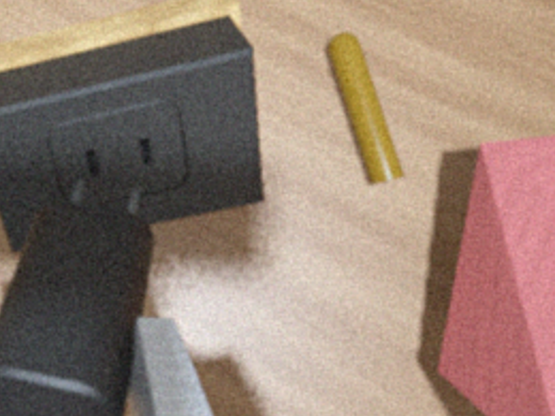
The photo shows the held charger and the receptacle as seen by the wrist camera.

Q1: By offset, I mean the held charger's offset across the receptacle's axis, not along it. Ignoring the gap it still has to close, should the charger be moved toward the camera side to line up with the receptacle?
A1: Yes
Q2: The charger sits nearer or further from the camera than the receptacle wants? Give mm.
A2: Further, 4.9 mm.
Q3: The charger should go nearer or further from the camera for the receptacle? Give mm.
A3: Nearer, 4.9 mm.
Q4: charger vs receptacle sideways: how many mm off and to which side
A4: 4.3 mm, left
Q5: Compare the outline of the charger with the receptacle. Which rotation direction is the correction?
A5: Counterclockwise
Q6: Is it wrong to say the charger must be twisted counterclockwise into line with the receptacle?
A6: No
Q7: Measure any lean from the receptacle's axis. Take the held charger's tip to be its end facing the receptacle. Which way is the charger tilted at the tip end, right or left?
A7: Right
